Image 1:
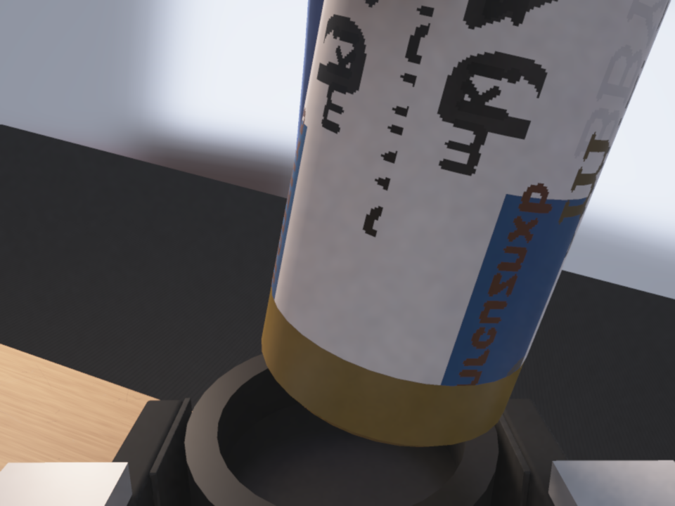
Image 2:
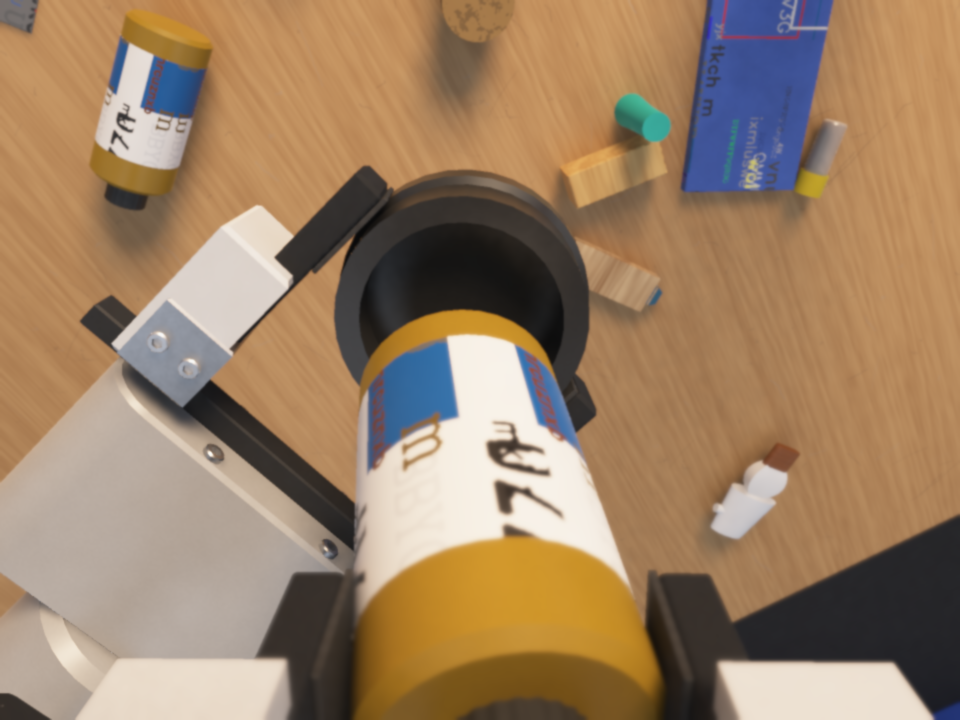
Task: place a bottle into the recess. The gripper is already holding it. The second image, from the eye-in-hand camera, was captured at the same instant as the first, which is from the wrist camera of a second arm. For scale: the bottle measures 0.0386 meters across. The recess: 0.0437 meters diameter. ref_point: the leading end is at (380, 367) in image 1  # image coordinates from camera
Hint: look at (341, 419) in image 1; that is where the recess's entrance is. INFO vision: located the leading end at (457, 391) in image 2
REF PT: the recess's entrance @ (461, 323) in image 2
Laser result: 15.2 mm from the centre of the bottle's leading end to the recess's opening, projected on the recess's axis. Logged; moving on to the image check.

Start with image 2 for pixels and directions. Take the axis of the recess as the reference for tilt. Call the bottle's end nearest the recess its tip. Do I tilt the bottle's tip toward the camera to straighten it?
No.
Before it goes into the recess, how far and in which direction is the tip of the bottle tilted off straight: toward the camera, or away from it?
7.9° toward the camera
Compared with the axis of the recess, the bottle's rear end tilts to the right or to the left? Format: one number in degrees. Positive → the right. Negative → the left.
+8.0
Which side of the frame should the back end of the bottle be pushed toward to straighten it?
Left
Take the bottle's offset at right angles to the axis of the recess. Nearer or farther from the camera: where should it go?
nearer
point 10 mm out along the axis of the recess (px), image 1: (342, 372)
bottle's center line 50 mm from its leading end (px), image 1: (476, 36)
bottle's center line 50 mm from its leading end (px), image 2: (487, 580)
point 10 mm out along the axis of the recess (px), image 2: (459, 341)
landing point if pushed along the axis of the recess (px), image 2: (459, 361)
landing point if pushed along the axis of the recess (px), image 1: (376, 444)
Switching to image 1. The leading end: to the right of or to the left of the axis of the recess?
right
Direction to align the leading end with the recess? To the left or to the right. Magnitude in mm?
left, 6.3 mm
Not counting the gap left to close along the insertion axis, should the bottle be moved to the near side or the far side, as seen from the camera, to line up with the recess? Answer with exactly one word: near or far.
far
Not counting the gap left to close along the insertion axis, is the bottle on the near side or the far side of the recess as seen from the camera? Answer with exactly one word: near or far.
near
